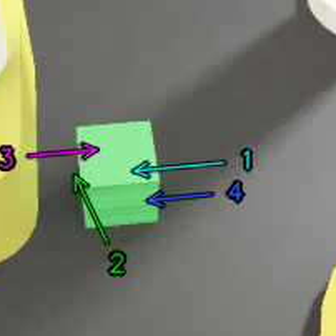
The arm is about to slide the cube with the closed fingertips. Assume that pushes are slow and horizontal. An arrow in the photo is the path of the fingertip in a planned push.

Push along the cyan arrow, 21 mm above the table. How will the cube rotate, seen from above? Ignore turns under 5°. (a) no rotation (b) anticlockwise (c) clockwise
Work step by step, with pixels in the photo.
The push goes from (224, 162) to (134, 171).
In the photo, it goes mostly left.
The center of mass is at (117, 174).
The push's line passes through the center of mass.
Pushing left, through the center of mass, slides it with almost no turn.
Answer: a
